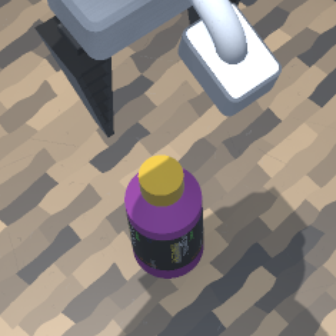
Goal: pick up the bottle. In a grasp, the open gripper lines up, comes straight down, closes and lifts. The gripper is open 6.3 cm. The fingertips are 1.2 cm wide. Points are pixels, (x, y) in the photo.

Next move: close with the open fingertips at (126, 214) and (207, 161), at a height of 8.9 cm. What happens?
It's held firmly, and lifts cleanly.
